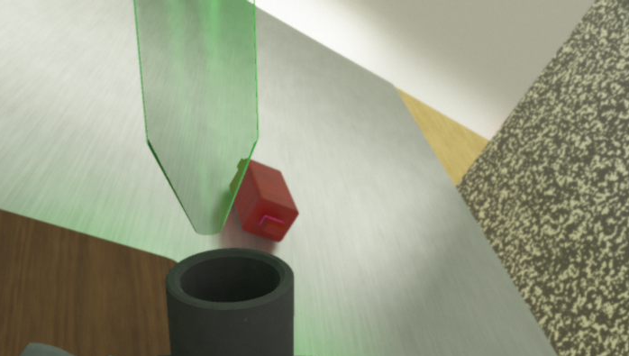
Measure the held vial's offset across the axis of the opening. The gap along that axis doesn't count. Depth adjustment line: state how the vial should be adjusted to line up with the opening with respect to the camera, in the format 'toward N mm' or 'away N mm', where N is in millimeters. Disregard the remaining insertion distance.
away 4.9 mm

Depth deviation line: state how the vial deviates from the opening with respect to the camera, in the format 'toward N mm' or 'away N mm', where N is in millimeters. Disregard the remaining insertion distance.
toward 4.9 mm

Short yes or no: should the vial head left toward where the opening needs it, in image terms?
No
